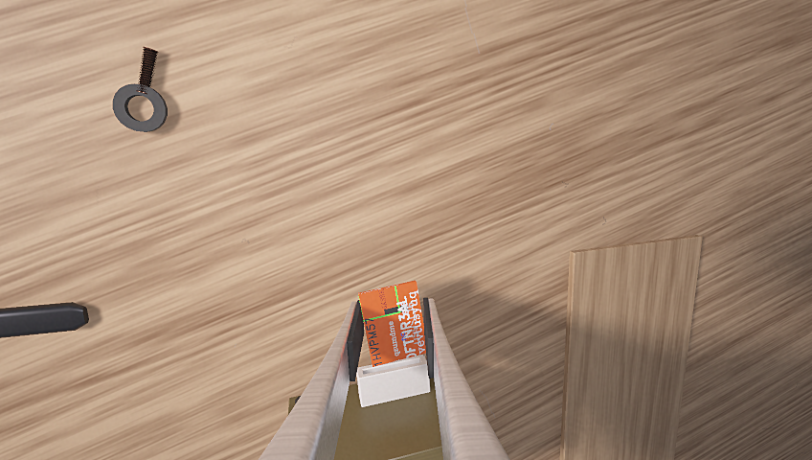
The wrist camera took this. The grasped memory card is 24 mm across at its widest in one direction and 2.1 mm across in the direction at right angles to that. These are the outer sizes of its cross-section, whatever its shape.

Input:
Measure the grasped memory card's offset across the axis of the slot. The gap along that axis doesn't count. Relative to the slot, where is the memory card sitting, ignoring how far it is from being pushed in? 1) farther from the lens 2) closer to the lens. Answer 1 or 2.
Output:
2

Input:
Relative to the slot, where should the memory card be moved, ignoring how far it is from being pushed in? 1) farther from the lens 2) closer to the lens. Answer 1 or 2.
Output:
1
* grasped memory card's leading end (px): [400, 358]

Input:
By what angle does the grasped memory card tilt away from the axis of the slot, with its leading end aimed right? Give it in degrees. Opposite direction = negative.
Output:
+5

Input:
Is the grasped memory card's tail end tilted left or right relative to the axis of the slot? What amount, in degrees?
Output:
left, 5°
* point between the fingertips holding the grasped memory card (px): [393, 315]
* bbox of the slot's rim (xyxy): [363, 358, 421, 373]
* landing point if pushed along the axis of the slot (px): [401, 370]
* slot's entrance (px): [392, 365]

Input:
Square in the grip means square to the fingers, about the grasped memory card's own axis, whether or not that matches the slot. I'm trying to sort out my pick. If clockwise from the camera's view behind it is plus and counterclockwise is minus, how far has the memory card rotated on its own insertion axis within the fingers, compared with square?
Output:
-11°

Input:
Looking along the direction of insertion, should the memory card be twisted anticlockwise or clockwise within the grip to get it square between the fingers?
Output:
clockwise
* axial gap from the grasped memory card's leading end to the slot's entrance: 5.4 mm
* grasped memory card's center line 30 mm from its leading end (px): [388, 291]
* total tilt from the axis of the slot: 6°
